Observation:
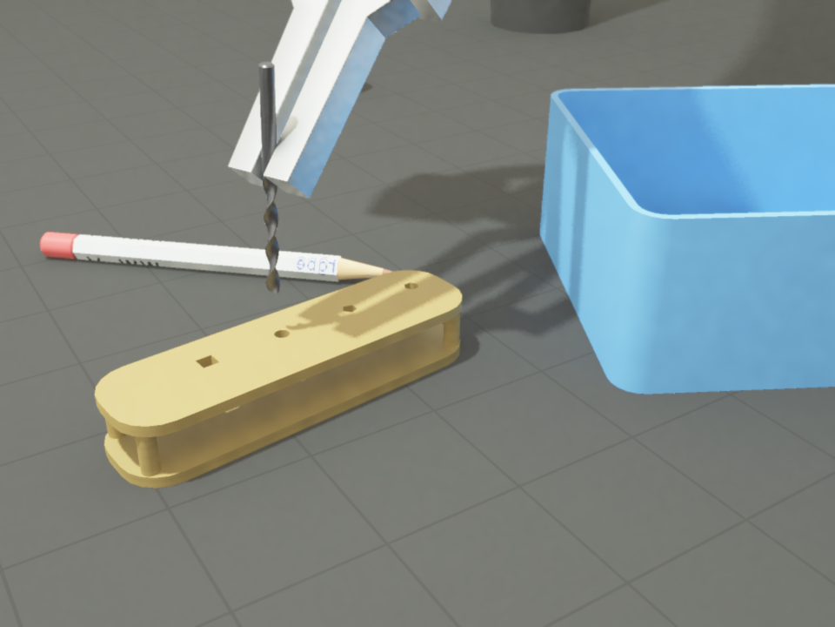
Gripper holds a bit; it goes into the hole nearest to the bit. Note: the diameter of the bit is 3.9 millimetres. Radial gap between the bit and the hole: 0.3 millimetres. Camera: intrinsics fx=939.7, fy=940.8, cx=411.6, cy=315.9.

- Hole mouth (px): (281, 333)
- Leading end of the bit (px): (273, 290)
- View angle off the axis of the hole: 60°
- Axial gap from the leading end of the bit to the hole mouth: 13.2 mm
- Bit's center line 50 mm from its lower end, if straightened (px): (259, 114)
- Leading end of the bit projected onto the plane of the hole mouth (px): (276, 331)
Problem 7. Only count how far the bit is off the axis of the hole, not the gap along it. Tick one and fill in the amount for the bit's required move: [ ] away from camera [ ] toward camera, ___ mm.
Toward camera, 1.6 mm
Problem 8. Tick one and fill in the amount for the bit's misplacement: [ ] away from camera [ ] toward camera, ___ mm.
Away from camera, 1.6 mm
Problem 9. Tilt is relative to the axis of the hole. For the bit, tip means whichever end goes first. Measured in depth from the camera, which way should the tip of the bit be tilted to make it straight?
Toward the camera
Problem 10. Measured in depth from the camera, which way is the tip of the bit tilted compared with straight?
Away from the camera
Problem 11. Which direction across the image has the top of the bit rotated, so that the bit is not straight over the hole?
Right
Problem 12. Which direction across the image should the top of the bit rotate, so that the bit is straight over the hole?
Left
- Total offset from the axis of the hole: 2.2 mm
